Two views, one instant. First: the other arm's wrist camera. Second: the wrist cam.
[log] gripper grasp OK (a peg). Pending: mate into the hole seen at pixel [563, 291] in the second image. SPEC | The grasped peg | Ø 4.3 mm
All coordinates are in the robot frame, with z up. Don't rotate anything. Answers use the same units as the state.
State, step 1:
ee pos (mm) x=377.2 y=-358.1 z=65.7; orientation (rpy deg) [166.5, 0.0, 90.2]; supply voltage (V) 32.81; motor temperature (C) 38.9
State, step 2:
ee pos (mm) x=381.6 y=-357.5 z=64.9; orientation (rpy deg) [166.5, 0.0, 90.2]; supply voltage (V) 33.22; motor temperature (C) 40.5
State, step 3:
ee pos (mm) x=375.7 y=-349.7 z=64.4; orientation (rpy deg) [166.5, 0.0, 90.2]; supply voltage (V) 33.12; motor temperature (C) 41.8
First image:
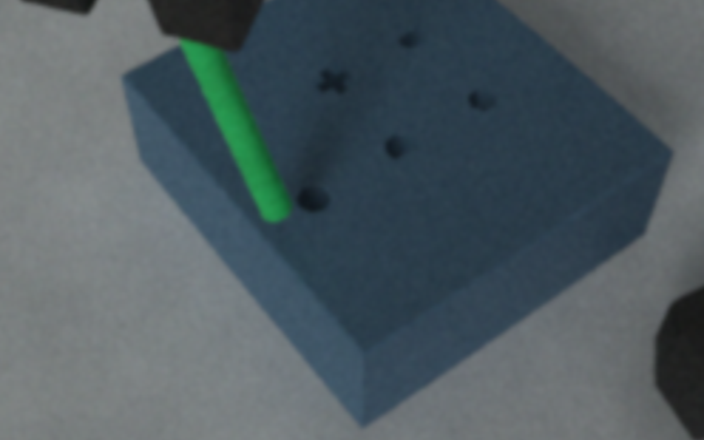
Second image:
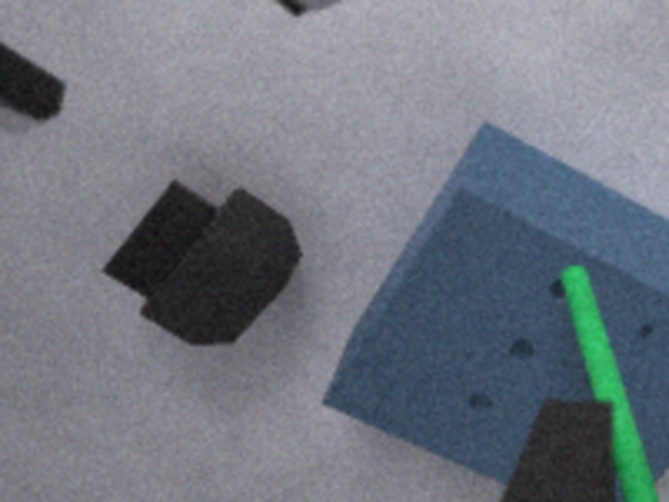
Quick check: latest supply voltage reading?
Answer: 33.12 V
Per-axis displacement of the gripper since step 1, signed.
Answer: x=-1.5 y=8.4 z=-1.3
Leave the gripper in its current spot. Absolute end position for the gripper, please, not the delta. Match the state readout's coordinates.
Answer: x=375.7 y=-349.7 z=64.4
